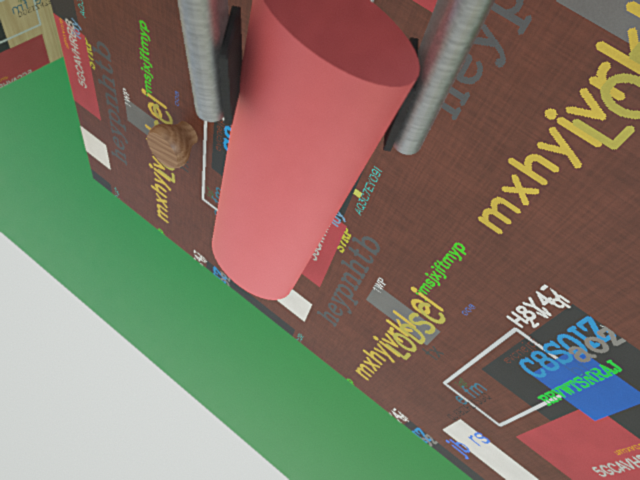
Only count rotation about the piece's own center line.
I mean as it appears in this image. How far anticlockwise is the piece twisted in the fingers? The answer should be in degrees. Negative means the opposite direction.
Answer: -31

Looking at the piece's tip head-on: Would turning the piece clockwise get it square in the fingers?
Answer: yes

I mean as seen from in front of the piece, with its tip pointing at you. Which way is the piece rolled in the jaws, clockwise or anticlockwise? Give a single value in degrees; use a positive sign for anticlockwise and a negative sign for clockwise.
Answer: 31

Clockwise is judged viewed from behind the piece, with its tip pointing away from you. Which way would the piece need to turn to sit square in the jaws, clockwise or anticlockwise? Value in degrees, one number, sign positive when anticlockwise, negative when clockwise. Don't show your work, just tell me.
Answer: 31
